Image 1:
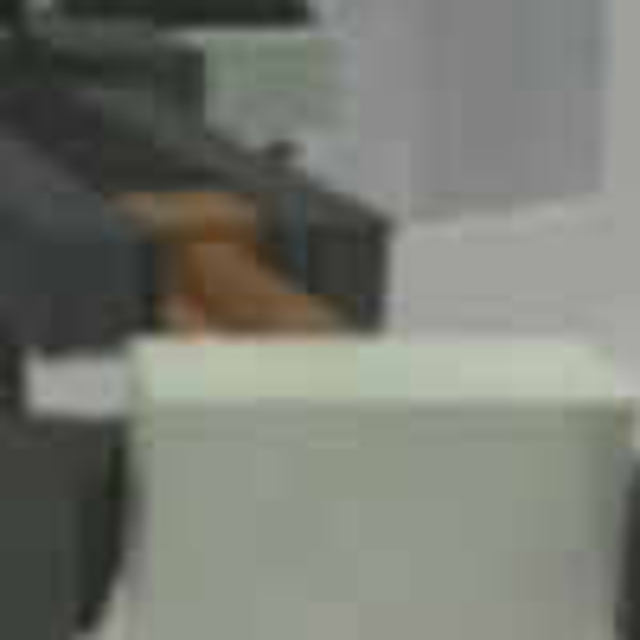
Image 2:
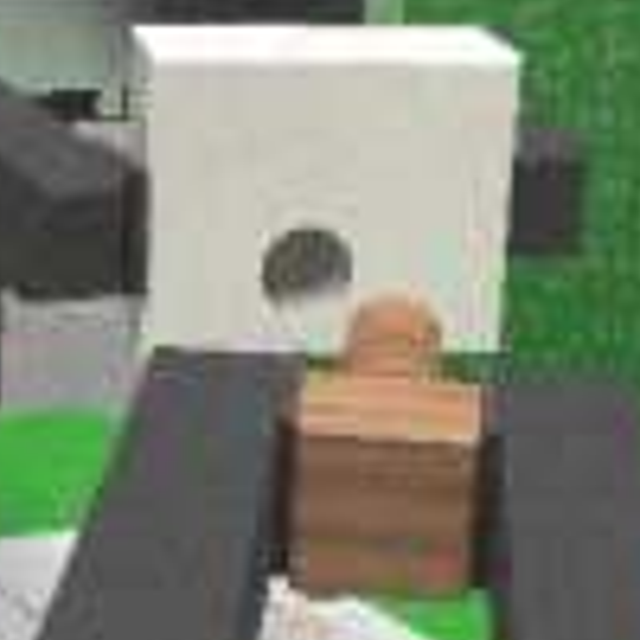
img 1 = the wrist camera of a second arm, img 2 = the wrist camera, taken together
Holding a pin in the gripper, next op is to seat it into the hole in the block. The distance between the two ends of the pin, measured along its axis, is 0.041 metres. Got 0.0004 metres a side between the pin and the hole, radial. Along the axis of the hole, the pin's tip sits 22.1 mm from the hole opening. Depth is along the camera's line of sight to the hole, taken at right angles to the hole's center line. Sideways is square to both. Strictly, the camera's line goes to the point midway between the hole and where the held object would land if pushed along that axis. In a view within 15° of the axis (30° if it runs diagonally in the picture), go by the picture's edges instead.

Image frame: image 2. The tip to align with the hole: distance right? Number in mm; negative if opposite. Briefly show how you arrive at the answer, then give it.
Tip at [394, 339], hole at [307, 272]
Gap along the axis ≈ 22.1 mm
Pushed straight in, it lands at [343, 270]
Its miss has a component of 36.2 px right
Scale that way ≈ 9.42 px/mm
Offset = 36.2 / 9.42 = 3.8 mm
Answer: -3.8
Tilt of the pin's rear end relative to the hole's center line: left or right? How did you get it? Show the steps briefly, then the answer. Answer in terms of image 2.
Tip at [394, 339]
30 mm back along its center line: [386, 461]
If it were straight, that would be at [485, 461]
The difference has a component of 95.3 px left
At about 12.15 px/mm, that's 95.3 / 12.15 = 7.8 mm
Its rear end leans asin(7.8 / 30) = 15° that way, so its tip points right
Answer: left
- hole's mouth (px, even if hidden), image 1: [326, 441]
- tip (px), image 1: [321, 362]
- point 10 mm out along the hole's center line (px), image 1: [305, 402]
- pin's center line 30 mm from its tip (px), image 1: [200, 278]
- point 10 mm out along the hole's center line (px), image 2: [327, 301]
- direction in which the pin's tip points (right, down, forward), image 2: [0.06, -0.26, 0.96]
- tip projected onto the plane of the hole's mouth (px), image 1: [370, 442]
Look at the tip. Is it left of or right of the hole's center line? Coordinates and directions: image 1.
right
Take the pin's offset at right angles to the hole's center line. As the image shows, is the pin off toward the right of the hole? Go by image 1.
Yes
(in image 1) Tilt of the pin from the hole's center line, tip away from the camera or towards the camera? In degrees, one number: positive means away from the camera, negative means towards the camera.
8
